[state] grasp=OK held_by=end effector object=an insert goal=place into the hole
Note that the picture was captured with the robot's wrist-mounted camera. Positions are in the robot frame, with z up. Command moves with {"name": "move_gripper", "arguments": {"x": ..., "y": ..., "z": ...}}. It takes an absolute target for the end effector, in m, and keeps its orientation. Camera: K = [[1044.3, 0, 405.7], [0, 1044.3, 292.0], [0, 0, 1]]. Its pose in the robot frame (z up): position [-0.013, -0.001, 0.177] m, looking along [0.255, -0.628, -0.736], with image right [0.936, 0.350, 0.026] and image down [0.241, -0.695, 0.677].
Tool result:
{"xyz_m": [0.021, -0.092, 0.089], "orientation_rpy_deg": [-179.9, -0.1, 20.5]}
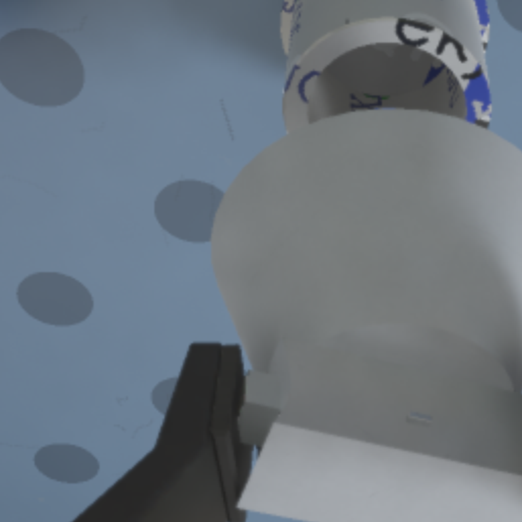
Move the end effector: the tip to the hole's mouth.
{"name": "move_gripper", "arguments": {"x": 0.020, "y": -0.088, "z": 0.083}}
